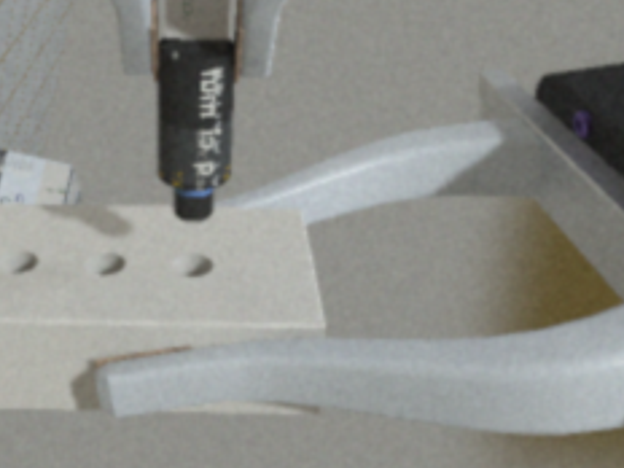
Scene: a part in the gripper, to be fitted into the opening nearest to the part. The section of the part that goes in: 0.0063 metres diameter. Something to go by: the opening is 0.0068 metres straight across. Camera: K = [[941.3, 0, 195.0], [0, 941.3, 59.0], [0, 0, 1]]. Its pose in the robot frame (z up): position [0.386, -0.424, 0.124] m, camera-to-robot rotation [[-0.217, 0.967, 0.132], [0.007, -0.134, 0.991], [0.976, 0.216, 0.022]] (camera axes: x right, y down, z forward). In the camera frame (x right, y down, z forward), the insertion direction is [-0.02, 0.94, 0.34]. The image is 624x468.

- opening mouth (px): (192, 265)
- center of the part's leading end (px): (193, 212)
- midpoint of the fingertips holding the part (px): (196, 61)
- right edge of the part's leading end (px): (213, 212)
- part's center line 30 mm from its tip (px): (196, 32)
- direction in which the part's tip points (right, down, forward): [-0.02, 0.92, 0.39]
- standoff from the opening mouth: 11.7 mm
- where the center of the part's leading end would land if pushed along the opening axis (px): (191, 276)
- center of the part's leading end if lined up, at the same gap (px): (193, 201)
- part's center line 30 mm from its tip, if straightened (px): (196, 28)

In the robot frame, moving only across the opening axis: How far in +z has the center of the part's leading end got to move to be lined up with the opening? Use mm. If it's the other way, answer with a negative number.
-0.1

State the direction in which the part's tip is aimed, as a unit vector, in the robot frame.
[0.95, 0.26, 0.19]

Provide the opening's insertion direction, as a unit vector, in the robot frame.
[0.96, 0.21, 0.19]

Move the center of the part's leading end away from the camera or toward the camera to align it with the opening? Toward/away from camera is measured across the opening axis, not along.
away

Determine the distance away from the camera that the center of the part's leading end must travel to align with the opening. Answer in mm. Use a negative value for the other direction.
3.4

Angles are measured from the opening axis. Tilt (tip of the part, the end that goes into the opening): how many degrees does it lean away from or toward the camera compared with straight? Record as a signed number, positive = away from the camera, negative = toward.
3°

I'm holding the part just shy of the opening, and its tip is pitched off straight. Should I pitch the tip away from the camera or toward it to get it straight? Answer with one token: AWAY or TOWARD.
TOWARD

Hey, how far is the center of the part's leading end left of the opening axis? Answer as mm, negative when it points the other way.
0.1
